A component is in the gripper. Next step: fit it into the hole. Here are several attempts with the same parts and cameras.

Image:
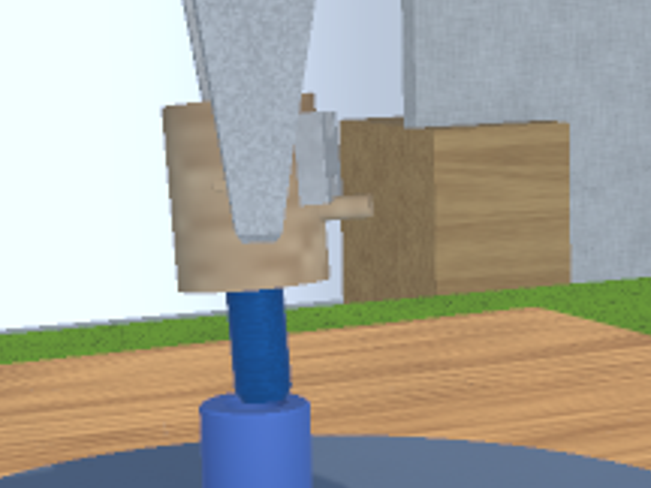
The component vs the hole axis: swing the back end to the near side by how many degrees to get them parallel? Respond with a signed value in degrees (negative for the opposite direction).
4

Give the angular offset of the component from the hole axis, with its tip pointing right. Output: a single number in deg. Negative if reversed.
3

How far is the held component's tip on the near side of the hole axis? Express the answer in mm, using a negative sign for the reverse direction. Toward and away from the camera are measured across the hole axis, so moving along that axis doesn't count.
1
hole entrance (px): (254, 402)

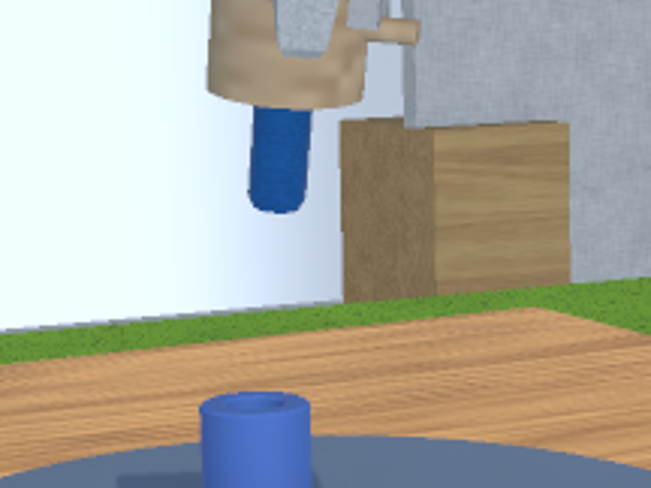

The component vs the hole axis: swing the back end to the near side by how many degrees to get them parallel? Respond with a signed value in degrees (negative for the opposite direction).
-10

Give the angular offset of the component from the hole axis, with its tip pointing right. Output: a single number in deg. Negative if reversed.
-6

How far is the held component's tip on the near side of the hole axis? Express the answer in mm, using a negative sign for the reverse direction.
0
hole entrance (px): (254, 402)

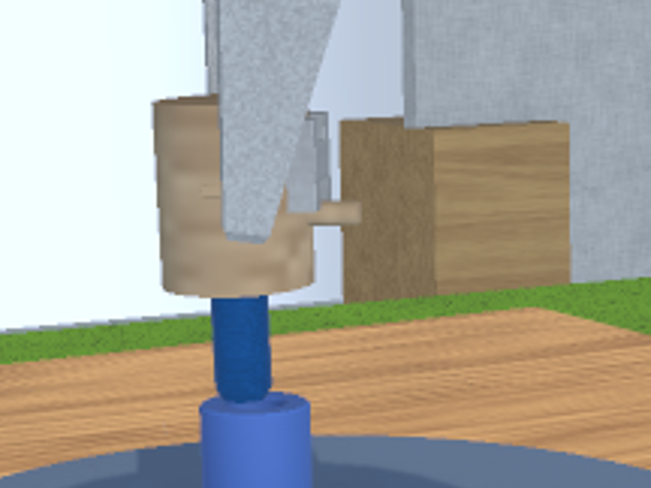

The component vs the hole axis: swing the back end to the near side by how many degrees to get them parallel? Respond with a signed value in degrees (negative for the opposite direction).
-2

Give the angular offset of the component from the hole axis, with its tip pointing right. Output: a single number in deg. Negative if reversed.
1

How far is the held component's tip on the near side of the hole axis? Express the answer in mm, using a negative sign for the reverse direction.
0
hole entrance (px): (254, 402)

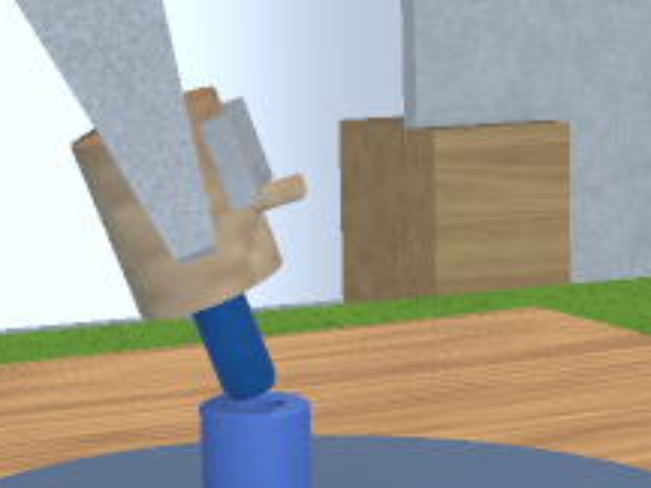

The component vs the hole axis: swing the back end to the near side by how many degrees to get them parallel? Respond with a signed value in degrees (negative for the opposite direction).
-6

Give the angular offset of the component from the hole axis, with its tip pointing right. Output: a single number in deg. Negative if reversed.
19

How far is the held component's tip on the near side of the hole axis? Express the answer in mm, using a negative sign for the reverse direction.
-2
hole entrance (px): (254, 402)

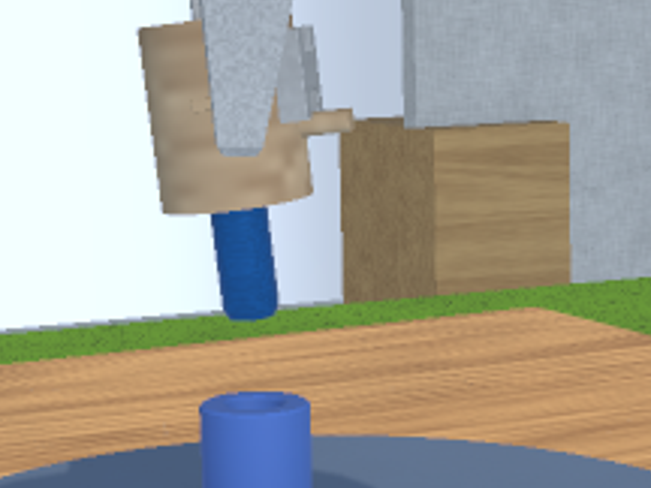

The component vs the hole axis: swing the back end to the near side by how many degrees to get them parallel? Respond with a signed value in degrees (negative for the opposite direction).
0

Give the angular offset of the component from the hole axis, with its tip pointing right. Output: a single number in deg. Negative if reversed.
6

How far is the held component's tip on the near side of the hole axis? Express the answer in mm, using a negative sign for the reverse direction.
-2
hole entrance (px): (254, 402)

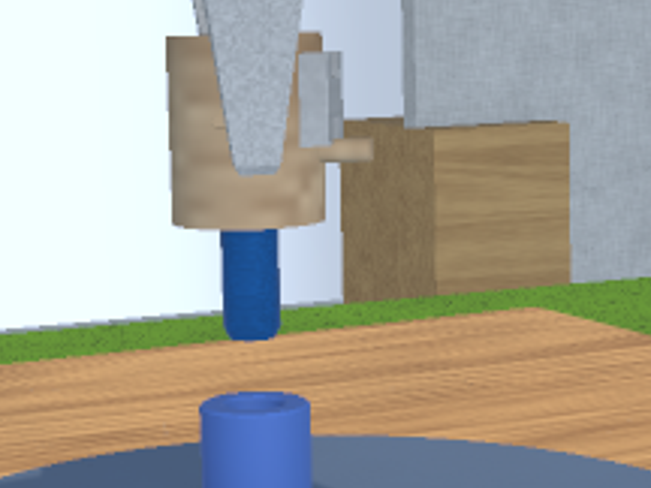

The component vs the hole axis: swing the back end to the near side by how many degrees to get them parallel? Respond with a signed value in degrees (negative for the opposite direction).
0

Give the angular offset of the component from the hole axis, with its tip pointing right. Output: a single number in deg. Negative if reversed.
0

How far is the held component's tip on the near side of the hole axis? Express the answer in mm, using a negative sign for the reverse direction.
0
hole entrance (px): (254, 402)

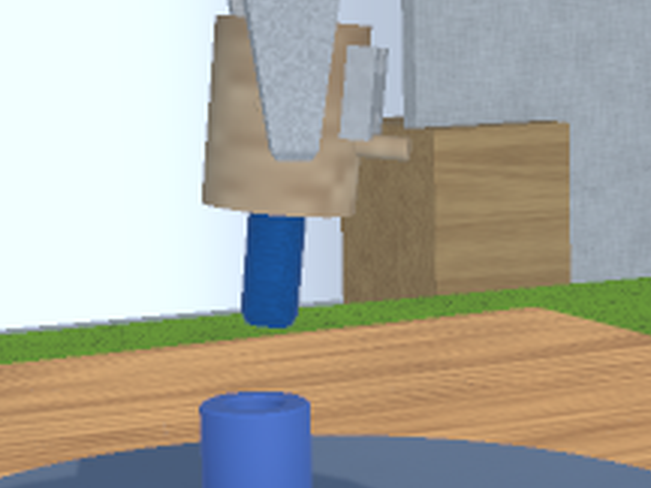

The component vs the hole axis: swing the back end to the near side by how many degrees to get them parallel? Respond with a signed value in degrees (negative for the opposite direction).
1

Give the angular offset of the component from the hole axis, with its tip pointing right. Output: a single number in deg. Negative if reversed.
-6

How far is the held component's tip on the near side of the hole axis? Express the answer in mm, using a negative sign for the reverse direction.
0
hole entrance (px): (254, 402)

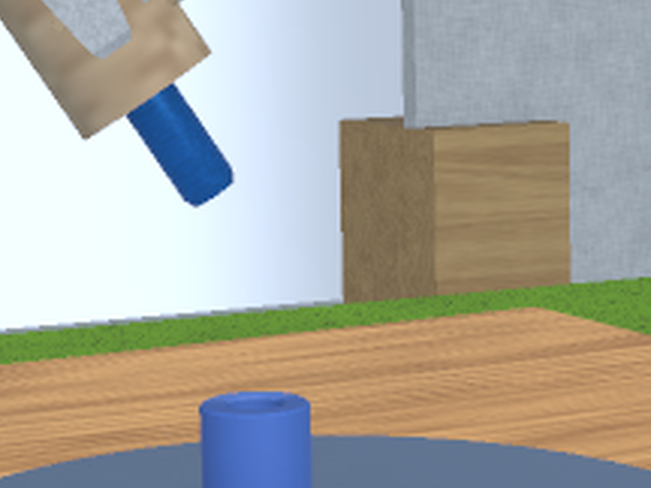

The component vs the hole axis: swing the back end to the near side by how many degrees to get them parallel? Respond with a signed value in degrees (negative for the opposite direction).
-2

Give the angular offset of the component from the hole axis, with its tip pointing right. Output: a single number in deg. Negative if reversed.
32

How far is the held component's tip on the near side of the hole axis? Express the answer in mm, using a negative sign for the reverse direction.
0
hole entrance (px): (254, 402)
